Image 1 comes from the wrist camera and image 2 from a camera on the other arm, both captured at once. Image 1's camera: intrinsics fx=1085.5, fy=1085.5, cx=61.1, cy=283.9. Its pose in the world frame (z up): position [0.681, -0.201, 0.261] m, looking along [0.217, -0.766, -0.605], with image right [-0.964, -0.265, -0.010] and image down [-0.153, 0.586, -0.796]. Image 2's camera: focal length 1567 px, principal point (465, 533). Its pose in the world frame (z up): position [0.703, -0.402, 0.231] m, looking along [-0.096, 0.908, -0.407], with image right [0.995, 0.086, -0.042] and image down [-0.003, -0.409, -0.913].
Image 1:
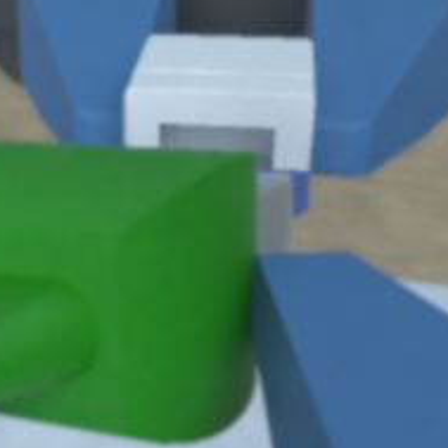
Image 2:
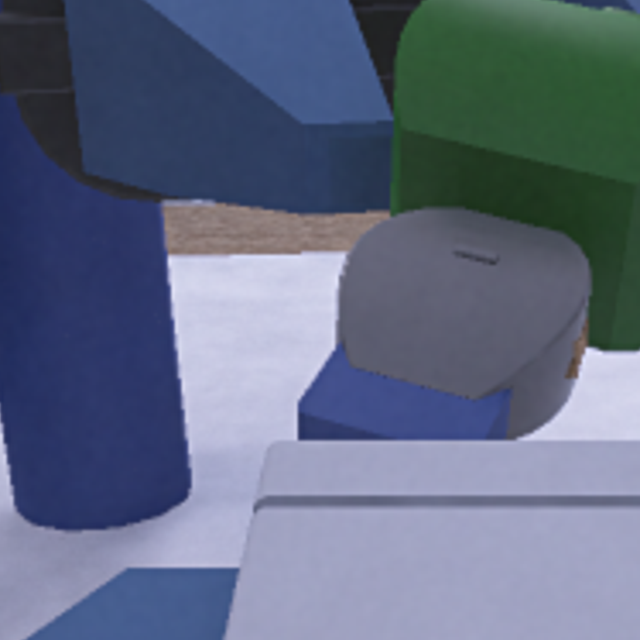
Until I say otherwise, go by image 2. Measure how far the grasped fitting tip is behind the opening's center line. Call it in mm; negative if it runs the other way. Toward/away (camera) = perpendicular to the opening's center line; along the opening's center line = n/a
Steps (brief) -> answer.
Image 2: tip at (381, 459), opening at (465, 545)
Image 1: tip at (258, 185), opening at (216, 148)
Let g be the gap along the axis, d the offset away from image 2's camera, and s the offset to the right in image 2
s ≈ -5.4 mm
In image 2 it looks 5.6 mm out along the axis: 0.54 g - 0.84 d - 0.05 s = 5.6
In image 1 it looks 3.4 mm out along the axis: 0.37 g + 0.91 d + 0.16 s = 3.4
Solving: g = 10.5 mm, d = 0.4 mm
So: 0.4

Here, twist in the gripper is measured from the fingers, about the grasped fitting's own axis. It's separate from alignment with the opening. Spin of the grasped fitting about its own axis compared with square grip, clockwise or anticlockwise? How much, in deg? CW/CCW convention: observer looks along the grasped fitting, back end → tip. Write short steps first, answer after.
Across its tip, its midline runs from (297, 435) to (467, 483)
Square in the fingers, that would run from (298, 436) to (467, 481)
So it's rolled about 1° anticlockwise
So: 1 degree anticlockwise

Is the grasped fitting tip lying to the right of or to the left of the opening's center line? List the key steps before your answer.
Tip at (381, 459), opening at (465, 545)
Gap along the axis ≈ 10.5 mm
Pushed straight in, it lands at (373, 546)
Its miss has a component of 91.7 px to the left
Scale that way ≈ 16.9 px/mm
Offset = 91.7 / 16.9 = 5.4 mm
So: left

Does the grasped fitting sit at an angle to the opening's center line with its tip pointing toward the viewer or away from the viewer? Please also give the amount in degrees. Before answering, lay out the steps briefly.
Tip at (381, 459)
50 mm back along its center line: (588, 107)
If it were straight, that would be at (406, 191)
The difference has a component of 106.4 px toward the viewer
At about 10.98 px/mm, that's 106.4 / 10.98 = 9.7 mm
Its back end leans asin(9.7 / 50) = 11° that way, so its tip points away from the viewer
So: 11 degrees away

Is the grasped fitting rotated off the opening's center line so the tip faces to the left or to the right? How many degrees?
18 degrees left

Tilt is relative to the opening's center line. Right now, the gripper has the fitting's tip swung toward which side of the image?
Left

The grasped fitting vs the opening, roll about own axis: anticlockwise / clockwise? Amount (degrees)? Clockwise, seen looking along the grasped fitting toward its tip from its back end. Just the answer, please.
6 degrees anticlockwise

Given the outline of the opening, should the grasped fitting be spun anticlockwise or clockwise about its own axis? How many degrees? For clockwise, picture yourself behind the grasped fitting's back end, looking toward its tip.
6 degrees clockwise
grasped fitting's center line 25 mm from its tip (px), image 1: (166, 236)
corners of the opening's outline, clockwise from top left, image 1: (159, 123), (276, 127), (272, 173), (158, 167)
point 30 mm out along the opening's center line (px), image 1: (196, 260)
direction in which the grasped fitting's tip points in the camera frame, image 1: [0.50, -0.27, 0.83]
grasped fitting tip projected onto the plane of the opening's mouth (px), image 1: (260, 150)
